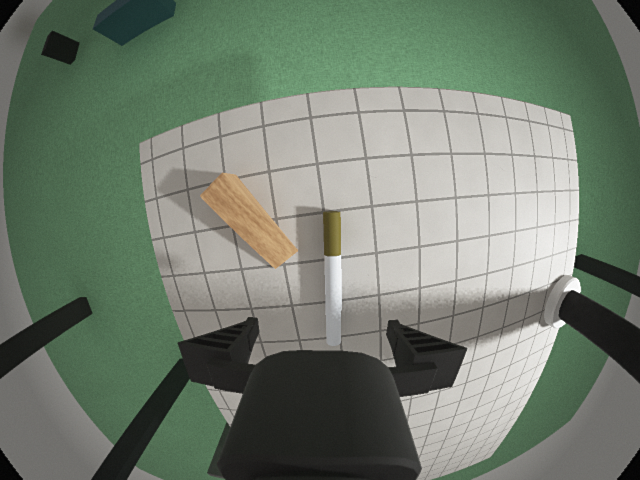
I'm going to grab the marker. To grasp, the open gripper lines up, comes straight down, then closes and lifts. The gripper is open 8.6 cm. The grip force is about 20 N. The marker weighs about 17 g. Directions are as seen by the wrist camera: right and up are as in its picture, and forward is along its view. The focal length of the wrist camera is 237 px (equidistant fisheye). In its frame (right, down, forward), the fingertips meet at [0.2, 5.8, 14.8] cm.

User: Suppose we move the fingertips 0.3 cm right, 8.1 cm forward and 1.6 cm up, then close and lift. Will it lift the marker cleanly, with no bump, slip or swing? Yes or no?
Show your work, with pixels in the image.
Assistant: Open fingertips: [281, 281] and [368, 282]
Their height above the table: 0.8 cm
Way in: clear.
The fingers overlap it by 0.8 cm from their tips.
Width at the pads: 1.5 cm
Once gripped, the pads press on it head-on.
Weight: about 17 g
Center of mass: [333, 283], 0.0 cm horizontally from the middle of where it's gripped
The pads can hold that.
Answer: Yes

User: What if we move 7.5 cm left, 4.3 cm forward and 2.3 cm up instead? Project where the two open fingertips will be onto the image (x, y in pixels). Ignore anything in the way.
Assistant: [191, 277] and [283, 283]

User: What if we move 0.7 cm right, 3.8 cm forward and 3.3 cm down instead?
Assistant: [280, 345] and [380, 346]
